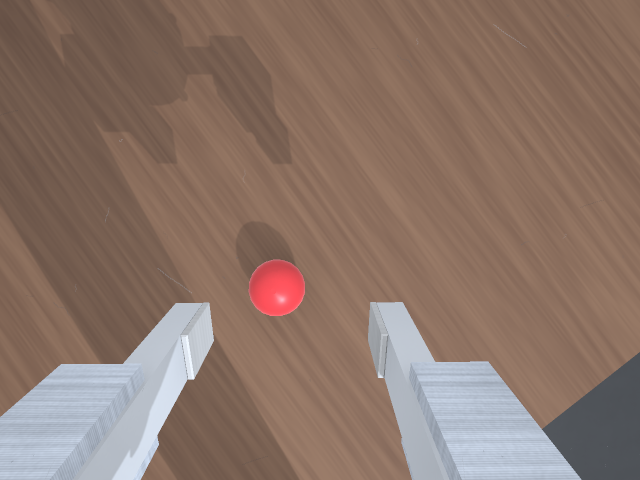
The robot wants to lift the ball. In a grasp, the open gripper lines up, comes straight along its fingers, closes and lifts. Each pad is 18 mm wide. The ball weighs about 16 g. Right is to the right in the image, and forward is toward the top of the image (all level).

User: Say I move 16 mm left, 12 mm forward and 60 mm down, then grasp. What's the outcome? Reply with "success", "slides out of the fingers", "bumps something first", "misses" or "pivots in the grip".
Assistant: slides out of the fingers

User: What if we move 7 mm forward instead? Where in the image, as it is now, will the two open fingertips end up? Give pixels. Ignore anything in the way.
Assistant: [212, 304] and [368, 304]

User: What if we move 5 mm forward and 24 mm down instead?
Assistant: [229, 299] and [359, 299]

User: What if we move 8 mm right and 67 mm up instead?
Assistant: [124, 411] and [476, 408]
